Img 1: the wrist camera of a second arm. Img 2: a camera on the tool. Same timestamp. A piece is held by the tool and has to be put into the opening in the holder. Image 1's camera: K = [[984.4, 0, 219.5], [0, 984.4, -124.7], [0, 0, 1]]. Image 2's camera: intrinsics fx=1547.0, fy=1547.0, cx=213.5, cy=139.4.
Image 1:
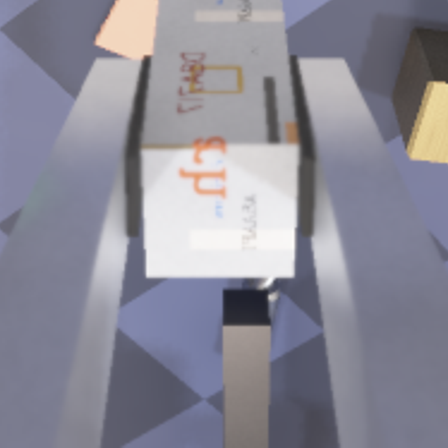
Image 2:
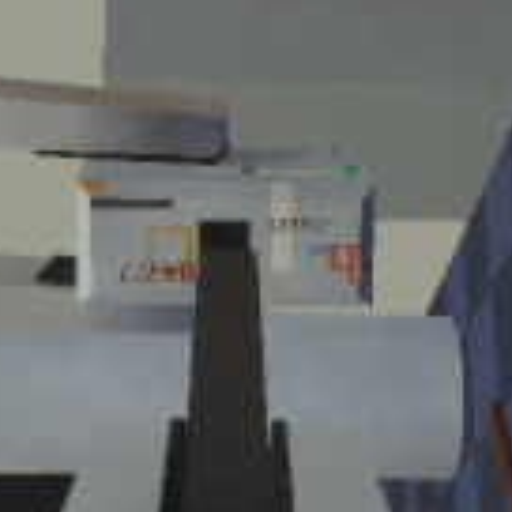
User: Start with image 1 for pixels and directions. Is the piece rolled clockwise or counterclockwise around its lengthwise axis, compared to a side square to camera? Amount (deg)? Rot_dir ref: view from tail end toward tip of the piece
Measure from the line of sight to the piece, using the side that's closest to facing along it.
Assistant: 2.3° clockwise
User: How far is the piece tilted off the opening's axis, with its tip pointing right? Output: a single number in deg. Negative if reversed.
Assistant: -0.2
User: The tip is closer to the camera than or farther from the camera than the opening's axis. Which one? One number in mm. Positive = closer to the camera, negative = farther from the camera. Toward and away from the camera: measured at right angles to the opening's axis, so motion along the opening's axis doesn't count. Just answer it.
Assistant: -1
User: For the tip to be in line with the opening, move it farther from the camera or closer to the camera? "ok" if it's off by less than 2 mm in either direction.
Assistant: ok
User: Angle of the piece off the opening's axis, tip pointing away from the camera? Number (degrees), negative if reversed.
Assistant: -0.3
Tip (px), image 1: [246, 306]
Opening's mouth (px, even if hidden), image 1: [222, 178]
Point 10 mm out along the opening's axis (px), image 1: [222, 227]
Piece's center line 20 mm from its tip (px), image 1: [245, 391]
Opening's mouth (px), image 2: [223, 246]
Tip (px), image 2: [227, 278]
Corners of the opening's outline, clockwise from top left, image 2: [197, 220], [251, 220], [250, 272], [196, 271]
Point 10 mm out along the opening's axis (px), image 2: [223, 266]
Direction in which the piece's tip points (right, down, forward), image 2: [0.01, -0.23, 0.97]
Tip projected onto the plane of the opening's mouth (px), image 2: [228, 220]
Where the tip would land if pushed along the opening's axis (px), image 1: [248, 175]
